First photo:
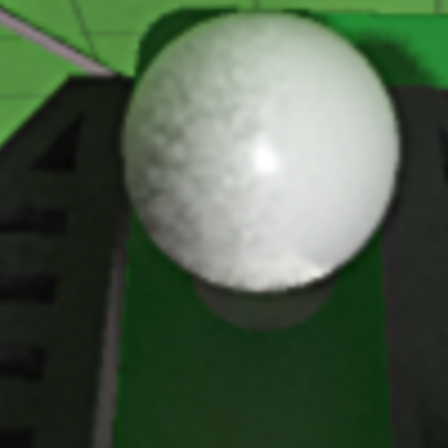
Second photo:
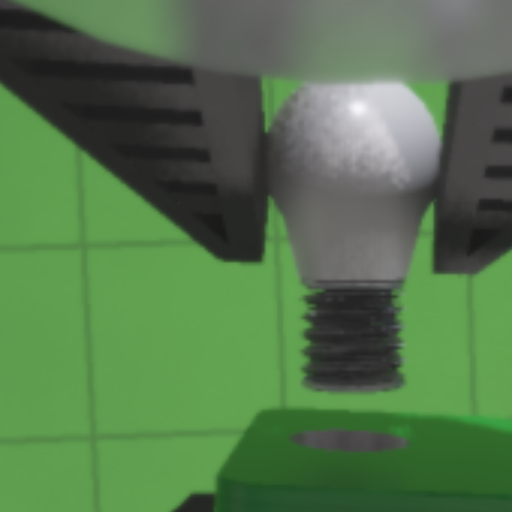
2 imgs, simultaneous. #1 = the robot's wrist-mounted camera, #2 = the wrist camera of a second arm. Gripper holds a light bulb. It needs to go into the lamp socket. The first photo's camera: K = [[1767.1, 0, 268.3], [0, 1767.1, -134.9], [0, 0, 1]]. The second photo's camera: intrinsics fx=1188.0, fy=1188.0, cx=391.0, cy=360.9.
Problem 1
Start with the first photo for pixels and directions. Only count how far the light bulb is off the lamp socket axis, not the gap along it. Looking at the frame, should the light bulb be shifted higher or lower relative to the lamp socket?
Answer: Lower
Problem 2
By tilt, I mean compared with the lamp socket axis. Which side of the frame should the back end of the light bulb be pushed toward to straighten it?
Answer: Right
